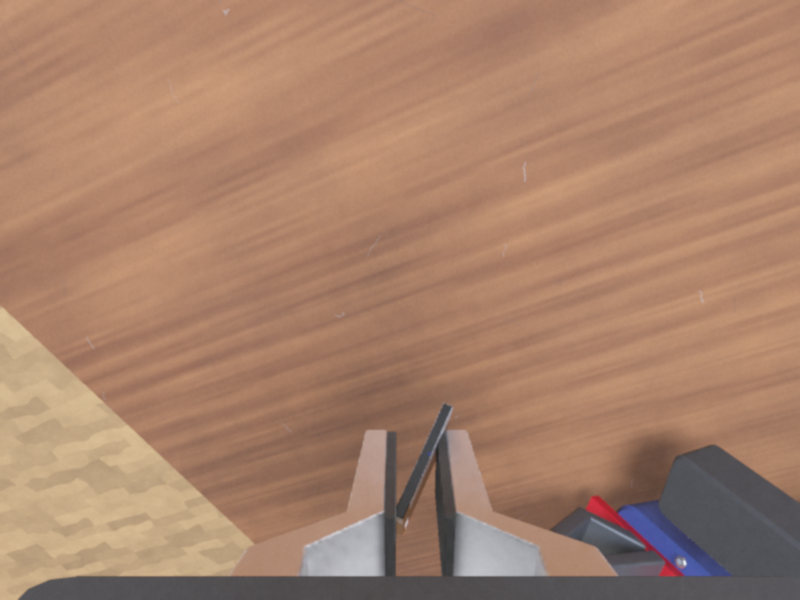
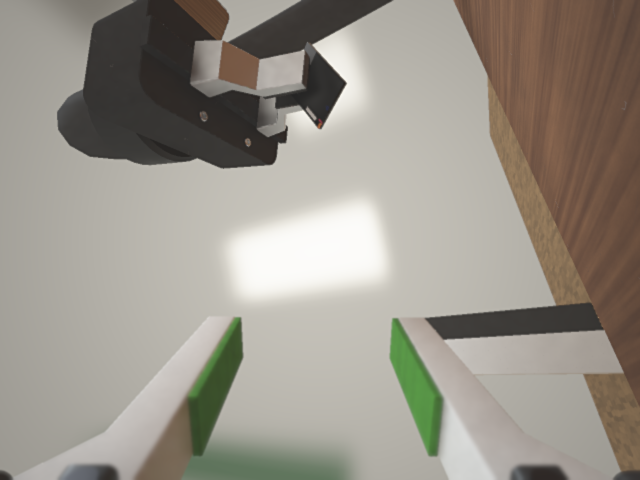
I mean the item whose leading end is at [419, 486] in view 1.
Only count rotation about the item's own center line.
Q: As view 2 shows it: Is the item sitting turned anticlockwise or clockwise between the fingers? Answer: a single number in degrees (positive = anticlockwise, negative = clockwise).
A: 25
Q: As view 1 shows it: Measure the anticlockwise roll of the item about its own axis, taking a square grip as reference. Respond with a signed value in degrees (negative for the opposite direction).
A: -25
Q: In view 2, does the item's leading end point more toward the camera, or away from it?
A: toward
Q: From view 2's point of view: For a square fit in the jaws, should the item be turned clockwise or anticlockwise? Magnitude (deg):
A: 25 degrees clockwise
